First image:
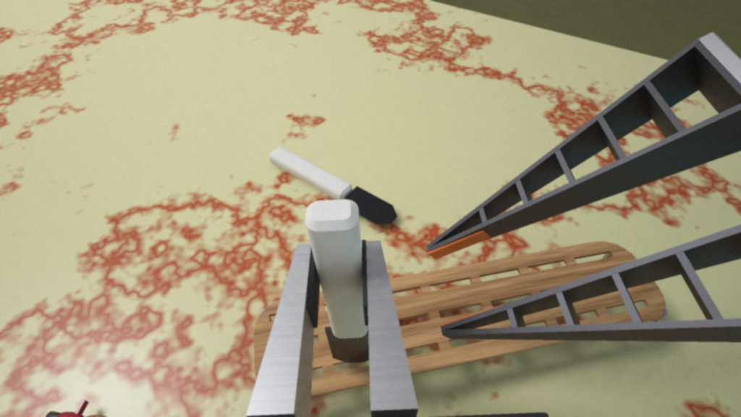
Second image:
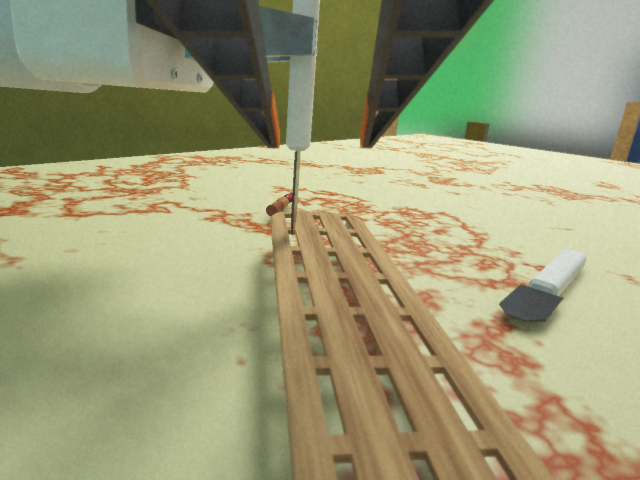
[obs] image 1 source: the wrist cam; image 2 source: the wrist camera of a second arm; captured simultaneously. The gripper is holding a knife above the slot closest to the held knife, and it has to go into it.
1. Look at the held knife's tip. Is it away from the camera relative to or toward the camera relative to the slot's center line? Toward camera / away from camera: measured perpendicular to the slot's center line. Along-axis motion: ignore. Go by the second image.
away
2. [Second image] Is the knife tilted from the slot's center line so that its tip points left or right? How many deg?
right, 0.5°
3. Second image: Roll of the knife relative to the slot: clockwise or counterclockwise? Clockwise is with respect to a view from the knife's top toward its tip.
clockwise
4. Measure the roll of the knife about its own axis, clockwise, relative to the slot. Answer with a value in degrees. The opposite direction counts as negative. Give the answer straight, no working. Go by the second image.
9.9
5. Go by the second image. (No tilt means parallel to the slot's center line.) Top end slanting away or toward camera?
away
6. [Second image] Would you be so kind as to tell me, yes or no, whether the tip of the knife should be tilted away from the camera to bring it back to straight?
Yes
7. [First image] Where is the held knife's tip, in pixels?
(356, 362)
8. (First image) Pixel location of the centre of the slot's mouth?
(358, 362)
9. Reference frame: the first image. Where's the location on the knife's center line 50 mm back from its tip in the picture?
(348, 316)
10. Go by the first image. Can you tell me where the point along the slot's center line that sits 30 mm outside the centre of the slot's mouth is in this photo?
(356, 337)
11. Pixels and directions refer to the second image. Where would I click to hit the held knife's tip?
(293, 232)
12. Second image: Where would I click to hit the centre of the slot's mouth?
(293, 237)
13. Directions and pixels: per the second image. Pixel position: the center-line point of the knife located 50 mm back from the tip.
(299, 127)
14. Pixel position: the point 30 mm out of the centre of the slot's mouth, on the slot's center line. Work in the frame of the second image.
(297, 177)
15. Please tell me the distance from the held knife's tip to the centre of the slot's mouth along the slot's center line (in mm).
2 mm
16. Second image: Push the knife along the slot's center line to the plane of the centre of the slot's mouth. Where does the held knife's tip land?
(292, 236)
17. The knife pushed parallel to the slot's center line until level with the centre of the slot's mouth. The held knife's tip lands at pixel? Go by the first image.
(356, 363)
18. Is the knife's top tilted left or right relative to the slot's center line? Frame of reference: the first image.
left
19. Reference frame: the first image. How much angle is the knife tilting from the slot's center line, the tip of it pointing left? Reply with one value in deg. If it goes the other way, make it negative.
-1.9
